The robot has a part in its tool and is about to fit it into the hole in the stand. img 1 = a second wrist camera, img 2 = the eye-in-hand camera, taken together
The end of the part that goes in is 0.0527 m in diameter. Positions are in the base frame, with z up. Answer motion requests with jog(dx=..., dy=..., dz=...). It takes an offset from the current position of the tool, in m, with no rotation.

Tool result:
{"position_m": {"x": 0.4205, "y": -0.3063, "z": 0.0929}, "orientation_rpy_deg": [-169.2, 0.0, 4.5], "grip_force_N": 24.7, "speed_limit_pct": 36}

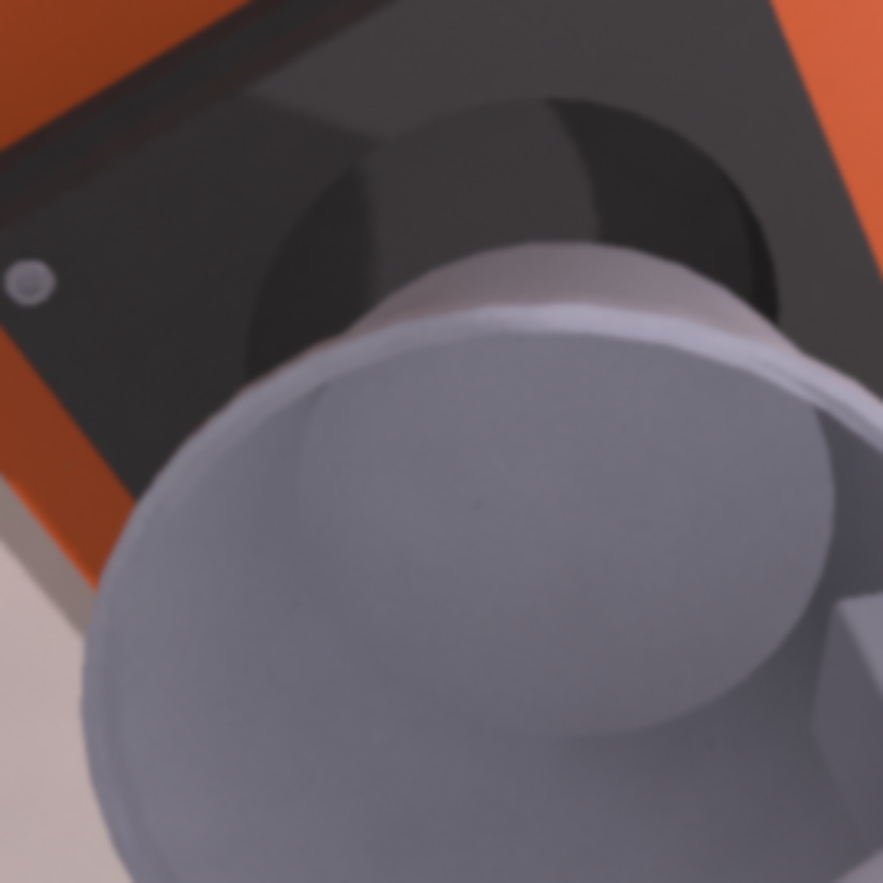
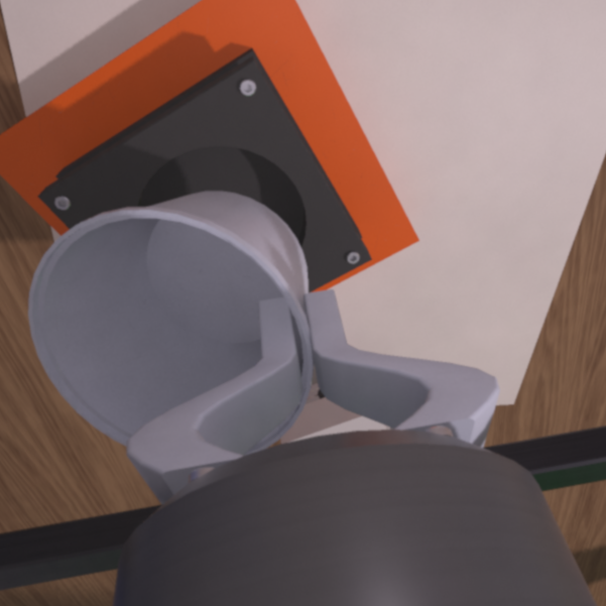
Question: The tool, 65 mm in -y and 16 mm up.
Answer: jog(dx=0.0000, dy=-0.0650, dz=0.0160)

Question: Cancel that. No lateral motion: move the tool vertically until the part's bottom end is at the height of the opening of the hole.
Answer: jog(dx=0.0000, dy=0.0000, dz=-0.0181)
